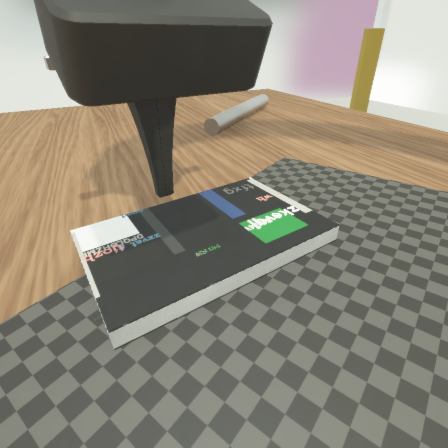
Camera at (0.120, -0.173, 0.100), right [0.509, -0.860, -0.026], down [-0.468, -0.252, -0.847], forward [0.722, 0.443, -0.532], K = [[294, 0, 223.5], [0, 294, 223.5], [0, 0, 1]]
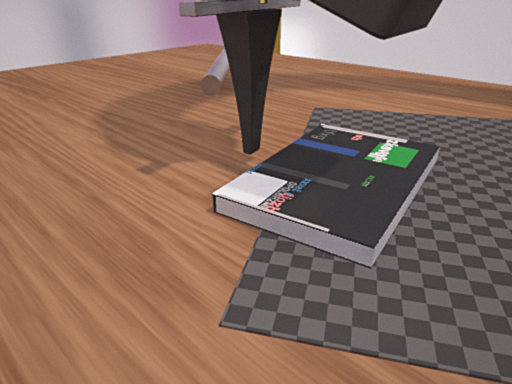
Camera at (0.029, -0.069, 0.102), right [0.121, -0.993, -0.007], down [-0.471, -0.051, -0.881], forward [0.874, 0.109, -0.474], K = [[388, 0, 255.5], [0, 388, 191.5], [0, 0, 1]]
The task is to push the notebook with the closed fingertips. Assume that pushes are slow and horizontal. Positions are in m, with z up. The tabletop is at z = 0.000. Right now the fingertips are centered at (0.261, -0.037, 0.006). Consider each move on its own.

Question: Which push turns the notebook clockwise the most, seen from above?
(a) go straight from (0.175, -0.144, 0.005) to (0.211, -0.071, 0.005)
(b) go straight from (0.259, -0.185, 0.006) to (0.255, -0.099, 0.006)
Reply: (a)

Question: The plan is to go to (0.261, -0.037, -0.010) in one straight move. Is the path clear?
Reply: No.

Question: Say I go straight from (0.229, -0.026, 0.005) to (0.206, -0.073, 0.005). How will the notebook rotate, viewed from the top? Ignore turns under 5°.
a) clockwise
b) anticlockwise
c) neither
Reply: b

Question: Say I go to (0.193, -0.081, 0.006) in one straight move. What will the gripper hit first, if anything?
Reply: The notebook

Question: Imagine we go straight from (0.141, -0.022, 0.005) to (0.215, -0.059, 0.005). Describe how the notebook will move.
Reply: It slides, and turns clockwise by about 10° (seen from above).

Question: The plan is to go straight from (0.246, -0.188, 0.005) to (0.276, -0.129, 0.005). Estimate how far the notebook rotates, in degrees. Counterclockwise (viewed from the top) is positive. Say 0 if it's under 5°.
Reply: 16

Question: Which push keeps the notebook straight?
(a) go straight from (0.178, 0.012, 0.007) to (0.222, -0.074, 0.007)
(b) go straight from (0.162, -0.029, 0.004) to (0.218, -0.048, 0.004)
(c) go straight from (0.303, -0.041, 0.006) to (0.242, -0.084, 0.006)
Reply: (c)
